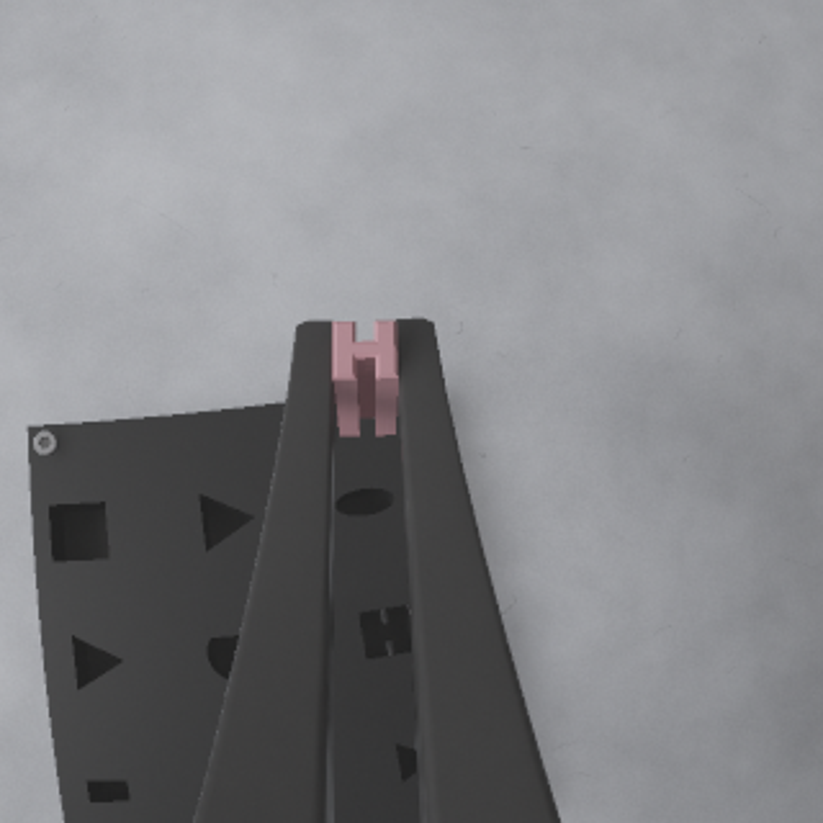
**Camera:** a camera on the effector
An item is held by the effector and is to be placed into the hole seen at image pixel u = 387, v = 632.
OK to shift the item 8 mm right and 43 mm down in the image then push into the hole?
No. Tilt the item's back end 3° right and 6° down in the image, pivoting on its tip. Roll it 8° counterclockwise, as seen from its back end. Then make that move, and slide it straight in.
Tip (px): [367, 411]
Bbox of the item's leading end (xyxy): [342, 388, 391, 434]
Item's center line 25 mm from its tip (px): [365, 359]
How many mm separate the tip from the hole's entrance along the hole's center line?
Unclear from nearly end-on: about 53 to 76 mm. A look from the side would settle it.
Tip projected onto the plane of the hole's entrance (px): [355, 465]
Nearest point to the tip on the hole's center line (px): [411, 635]
